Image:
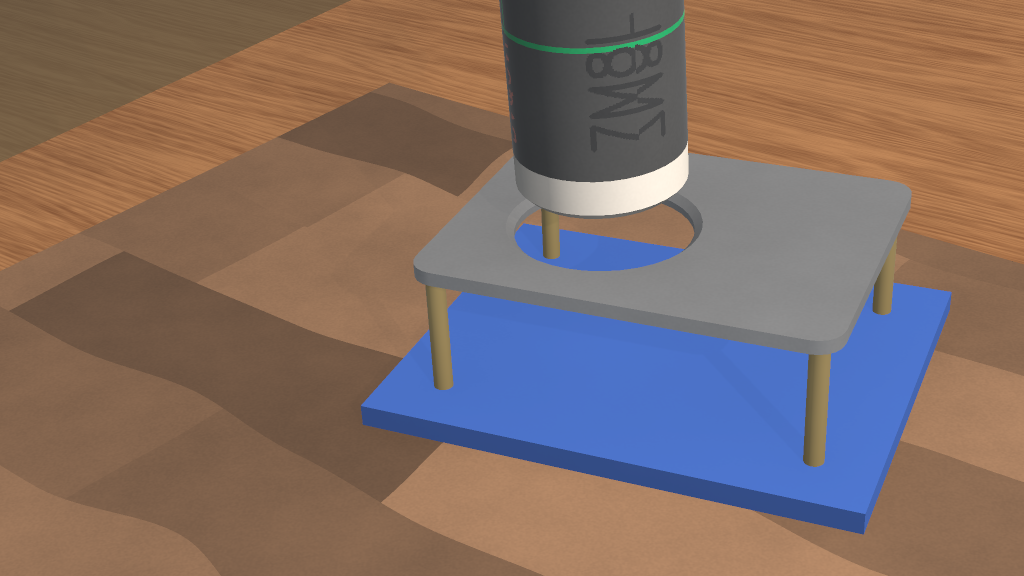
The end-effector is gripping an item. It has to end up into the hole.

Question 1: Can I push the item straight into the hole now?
Yes. It's lined up and straight, so guide it straight in.
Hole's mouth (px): [603, 222]
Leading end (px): [602, 181]
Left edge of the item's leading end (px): [524, 185]
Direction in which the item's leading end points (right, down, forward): [0.08, 0.85, 0.51]
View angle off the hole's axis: 62°
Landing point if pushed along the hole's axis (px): [603, 222]
